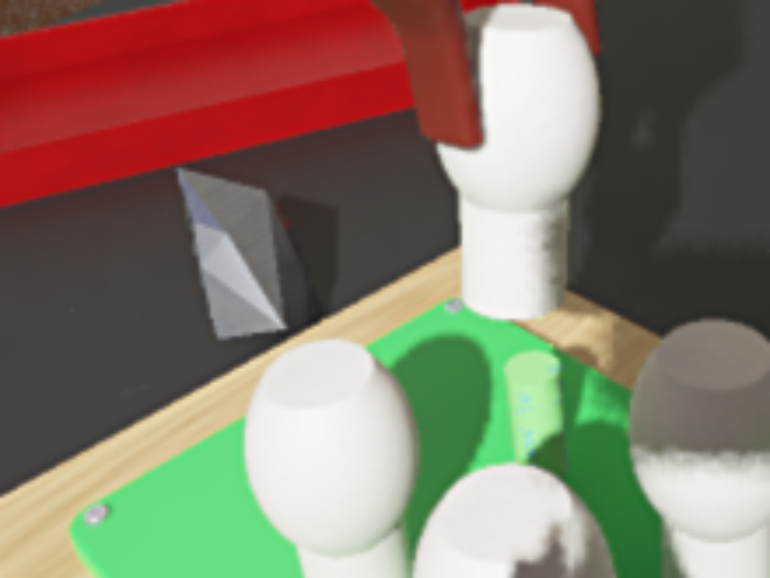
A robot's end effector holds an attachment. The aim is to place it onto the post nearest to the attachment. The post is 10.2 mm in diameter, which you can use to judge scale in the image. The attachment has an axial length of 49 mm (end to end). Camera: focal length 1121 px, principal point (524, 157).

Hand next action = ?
Tilt the attachment's top 6° left and 6° to the near side, pivoting on its bottom. Shift the attachment 1.9 mm right and 5.5 mm to the far side. Then push it straight on.
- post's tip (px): (532, 367)
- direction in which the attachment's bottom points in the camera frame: [-0.02, 0.93, 0.36]
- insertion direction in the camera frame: [0.08, 0.89, 0.45]
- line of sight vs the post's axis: 52°
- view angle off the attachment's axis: 62°
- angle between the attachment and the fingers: 13°
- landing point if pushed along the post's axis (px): (523, 387)
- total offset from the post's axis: 5.8 mm
